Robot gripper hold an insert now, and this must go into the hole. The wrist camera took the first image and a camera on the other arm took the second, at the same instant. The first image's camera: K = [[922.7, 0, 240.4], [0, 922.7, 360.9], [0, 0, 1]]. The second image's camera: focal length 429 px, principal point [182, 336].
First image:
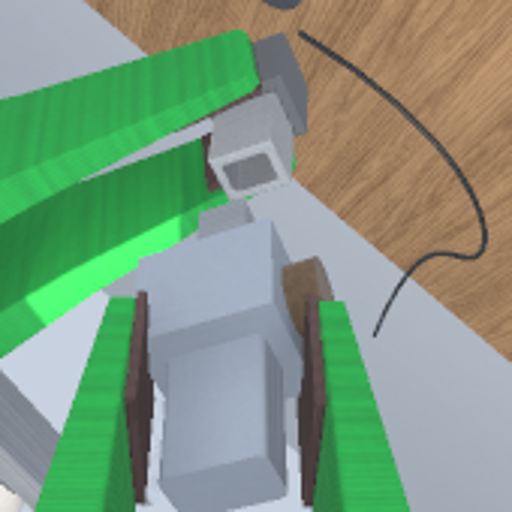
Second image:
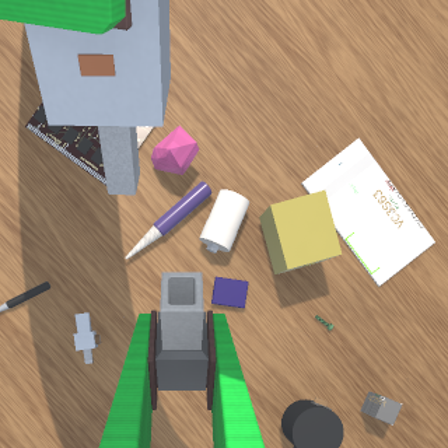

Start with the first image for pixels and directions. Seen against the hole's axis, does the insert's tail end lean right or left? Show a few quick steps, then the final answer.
Tip at [228, 217]
30 mm back along its center line: [224, 397]
If it were straight, that would be at [205, 403]
The difference has a component of 19.0 px right
At about 9.82 px/mm, that's 19.0 / 9.82 = 1.9 mm
Its tail end leans asin(1.9 / 30) = 4° that way, so its tip points left
So: Right
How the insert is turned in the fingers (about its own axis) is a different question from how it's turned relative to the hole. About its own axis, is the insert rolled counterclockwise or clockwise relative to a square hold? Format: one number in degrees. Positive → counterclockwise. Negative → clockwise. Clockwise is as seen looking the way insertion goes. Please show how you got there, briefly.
Across its tip, its midline runs from [205, 224] to [251, 210]
Square in the fingers, that would run from [203, 217] to [252, 218]
So it's rolled about 23° counterclockwise
So: 23
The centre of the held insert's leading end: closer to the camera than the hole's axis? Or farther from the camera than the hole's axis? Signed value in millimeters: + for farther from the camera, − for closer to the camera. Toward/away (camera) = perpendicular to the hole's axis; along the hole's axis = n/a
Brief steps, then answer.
The first image: tip at [228, 217], hole at [249, 173]
The second image: tip at [124, 184], hole at [181, 289]
Let g be the gap along the axis, d the offset away from the first image's camera, and s the offset to the right in the first image
s ≈ -2.2 mm
In the first image it looks 5.6 mm out along the axis: 0.59 g + 0.81 d + 0.01 s = 5.6
In the second image it looks 16.1 mm out along the axis: 0.67 g - 0.36 d + 0.65 s = 16.1
Solving: g = 21.5 mm, d = -8.7 mm
So: -8.7
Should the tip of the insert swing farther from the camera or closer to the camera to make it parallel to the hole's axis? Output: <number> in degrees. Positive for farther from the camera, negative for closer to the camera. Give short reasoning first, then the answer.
Tip at [228, 217]
30 mm back along its center line: [224, 397]
If it were straight, that would be at [205, 403]
The difference has a component of 7.5 px closer to the camera
At about 6.26 px/mm, that's 7.5 / 6.26 = 1.2 mm
Its tail end leans asin(1.2 / 30) = 2° that way, so its tip points farther from the camera
So: -2
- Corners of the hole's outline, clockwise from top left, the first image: [221, 167], [265, 152], [278, 179], [235, 193]
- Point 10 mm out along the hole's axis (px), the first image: [245, 216]
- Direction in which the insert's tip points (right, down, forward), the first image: [0.00, -0.72, 0.70]
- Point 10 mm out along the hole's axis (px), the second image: [181, 250]
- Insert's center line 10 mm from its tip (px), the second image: [116, 117]
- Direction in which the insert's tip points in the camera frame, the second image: [0.00, 0.64, 0.76]
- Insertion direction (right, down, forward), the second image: [0.00, 0.58, 0.81]
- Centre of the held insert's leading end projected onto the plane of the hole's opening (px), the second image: [136, 280]
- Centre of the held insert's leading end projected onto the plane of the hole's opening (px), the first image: [240, 120]
